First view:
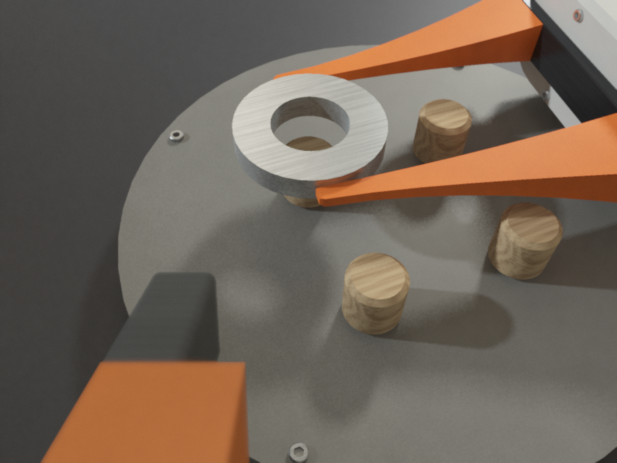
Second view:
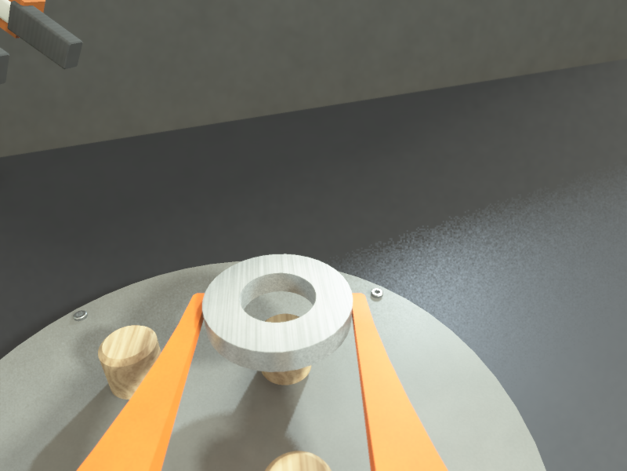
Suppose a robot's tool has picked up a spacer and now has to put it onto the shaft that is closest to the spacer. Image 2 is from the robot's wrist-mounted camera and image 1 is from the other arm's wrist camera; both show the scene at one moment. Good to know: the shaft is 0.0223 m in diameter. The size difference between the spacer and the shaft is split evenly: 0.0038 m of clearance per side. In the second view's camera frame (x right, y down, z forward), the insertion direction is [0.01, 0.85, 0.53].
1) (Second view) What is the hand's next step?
It's lined up and straight, so push it straight on.
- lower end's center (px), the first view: (309, 142)
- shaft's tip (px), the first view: (308, 152)
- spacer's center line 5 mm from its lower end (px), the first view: (310, 132)
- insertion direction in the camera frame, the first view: [-0.01, 0.60, 0.80]
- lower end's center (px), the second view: (279, 314)
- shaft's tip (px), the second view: (284, 328)
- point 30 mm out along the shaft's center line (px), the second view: (281, 269)
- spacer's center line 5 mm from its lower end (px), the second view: (278, 305)
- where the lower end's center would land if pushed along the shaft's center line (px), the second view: (279, 328)
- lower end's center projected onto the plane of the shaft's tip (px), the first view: (309, 155)
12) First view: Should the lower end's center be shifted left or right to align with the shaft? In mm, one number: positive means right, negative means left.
0
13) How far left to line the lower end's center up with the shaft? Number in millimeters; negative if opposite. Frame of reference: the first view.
0
